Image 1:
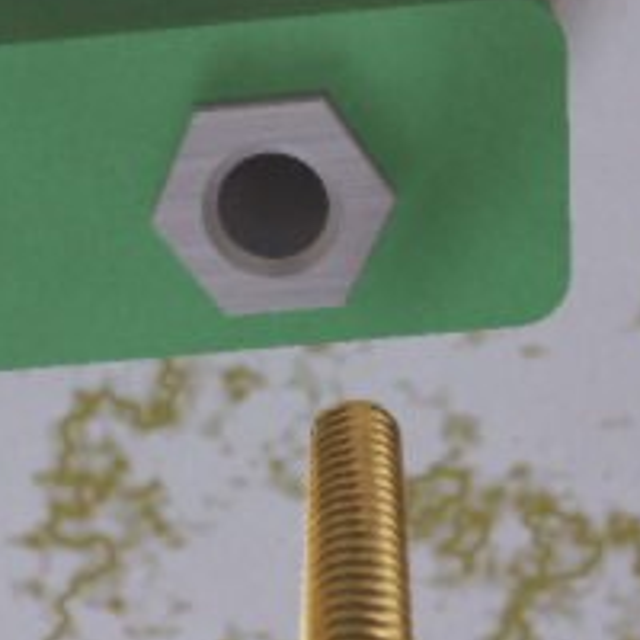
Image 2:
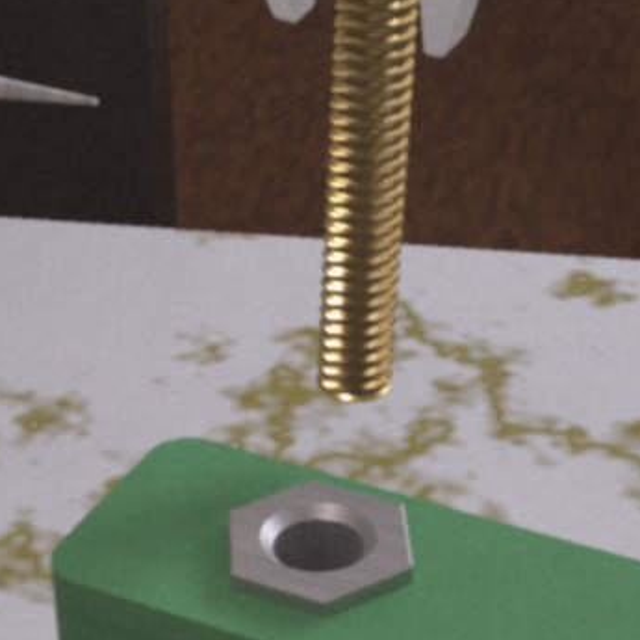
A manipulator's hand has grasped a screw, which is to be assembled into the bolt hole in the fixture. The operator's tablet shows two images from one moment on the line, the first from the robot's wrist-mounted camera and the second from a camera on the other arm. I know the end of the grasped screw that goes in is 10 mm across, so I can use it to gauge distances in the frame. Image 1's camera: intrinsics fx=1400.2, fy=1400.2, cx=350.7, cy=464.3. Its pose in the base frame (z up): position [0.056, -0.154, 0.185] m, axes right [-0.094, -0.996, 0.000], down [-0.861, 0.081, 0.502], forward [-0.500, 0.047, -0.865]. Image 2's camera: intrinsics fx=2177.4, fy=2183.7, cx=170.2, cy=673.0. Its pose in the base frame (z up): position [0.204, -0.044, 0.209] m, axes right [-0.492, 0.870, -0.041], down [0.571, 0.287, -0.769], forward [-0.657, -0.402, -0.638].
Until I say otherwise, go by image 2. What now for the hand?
Swing the screw's rear end 2 degrees left and 4 degrees to the near side, pivoting on its tip. Move the screw 0.43 cm left and 2.35 cm to the near side. Then push it straight in.
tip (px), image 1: [355, 436]
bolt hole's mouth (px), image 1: [272, 211]
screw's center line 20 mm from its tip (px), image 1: [356, 554]
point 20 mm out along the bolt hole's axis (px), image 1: [261, 288]
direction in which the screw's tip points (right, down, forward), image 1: [0.00, -0.57, 0.82]
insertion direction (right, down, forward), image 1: [0.00, -0.50, 0.86]
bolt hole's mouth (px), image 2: [318, 536]
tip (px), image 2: [353, 386]
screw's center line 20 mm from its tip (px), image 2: [362, 243]
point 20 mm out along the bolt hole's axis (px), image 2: [318, 399]
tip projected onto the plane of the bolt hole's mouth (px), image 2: [353, 431]
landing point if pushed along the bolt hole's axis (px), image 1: [355, 405]
